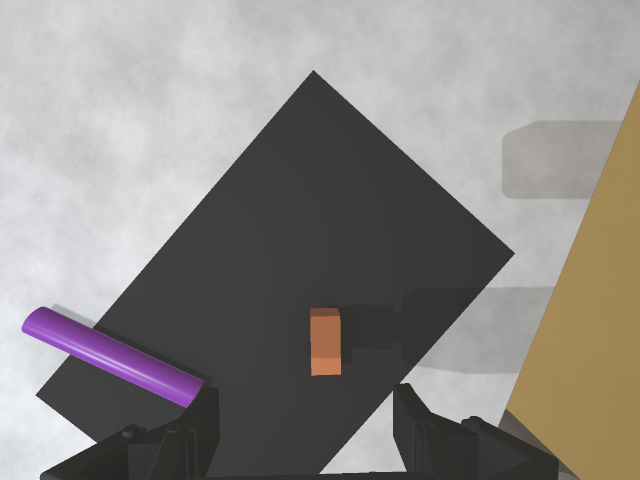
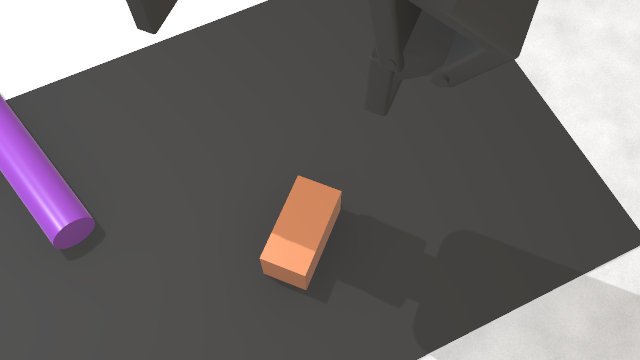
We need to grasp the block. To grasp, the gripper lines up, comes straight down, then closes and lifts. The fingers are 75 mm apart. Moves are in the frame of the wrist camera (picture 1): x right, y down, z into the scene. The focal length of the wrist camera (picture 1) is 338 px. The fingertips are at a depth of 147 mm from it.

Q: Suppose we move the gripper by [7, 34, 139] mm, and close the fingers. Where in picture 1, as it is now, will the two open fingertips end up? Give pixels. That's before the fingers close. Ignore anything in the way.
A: [276, 370] and [365, 368]

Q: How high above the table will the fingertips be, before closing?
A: 6 mm

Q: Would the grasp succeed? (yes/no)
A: yes
